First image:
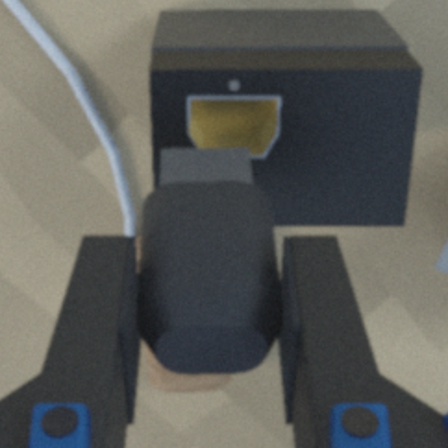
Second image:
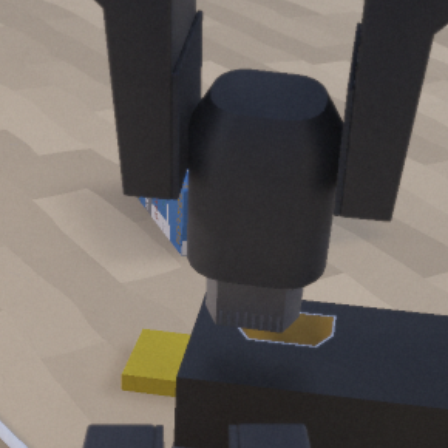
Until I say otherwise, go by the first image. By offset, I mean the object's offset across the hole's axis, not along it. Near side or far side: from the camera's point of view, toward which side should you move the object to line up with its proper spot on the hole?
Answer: Near side
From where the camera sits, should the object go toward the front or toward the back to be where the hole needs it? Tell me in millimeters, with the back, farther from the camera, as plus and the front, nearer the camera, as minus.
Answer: -6 mm
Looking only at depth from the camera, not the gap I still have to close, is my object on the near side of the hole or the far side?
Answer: It's on the far side.
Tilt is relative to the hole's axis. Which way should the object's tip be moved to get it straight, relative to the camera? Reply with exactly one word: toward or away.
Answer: away
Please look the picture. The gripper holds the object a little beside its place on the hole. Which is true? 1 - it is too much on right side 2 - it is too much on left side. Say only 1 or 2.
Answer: 2
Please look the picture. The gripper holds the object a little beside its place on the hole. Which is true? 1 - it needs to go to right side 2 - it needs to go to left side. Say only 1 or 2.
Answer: 1
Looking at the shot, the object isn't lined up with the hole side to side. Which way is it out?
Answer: Left
